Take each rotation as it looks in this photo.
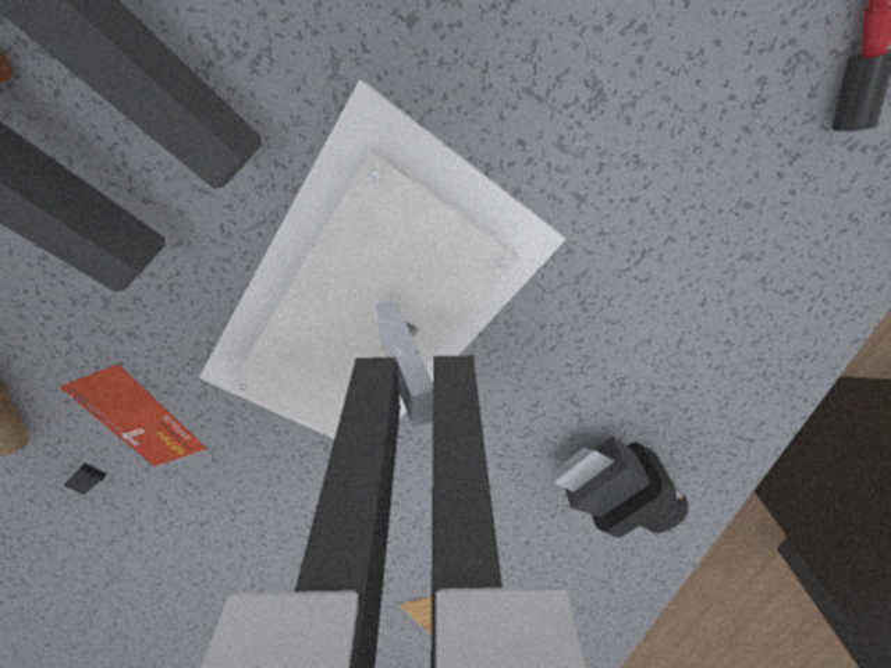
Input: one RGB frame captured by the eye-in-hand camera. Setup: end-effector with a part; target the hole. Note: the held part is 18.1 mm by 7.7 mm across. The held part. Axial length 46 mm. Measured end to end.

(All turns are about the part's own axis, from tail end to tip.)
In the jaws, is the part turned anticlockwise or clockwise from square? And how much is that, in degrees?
2° clockwise
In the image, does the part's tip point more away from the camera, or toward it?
Away
